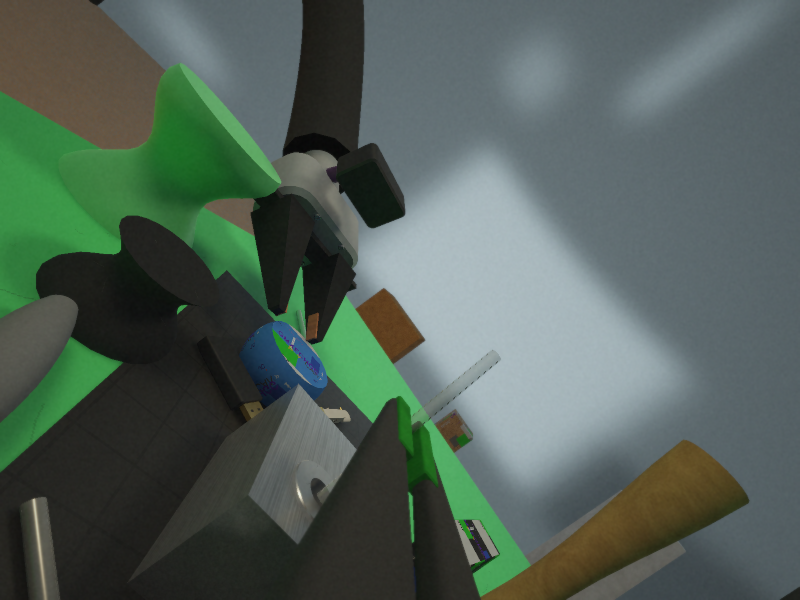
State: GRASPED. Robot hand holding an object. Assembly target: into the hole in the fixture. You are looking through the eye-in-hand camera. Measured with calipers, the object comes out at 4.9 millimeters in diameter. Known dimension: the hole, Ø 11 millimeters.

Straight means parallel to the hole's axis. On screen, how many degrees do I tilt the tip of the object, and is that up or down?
4.0°, up

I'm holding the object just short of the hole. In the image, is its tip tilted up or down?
Down

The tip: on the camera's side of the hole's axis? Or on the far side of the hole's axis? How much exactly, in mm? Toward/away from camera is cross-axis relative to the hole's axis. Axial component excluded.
3.8 mm to the camera's side

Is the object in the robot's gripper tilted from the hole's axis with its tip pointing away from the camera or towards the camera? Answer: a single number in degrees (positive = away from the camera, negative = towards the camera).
-14.9

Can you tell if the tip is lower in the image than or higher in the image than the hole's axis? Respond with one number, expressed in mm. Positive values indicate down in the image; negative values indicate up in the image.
1.7

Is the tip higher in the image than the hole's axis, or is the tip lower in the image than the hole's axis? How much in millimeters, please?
1.7 mm lower
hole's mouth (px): (321, 493)
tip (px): (321, 499)
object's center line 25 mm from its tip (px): (383, 448)
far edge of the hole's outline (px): (327, 488)
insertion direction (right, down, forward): [-0.80, 0.60, 0.05]
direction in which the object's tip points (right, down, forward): [-0.79, 0.58, -0.22]
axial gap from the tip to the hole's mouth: 1.0 mm
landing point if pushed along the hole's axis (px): (319, 501)
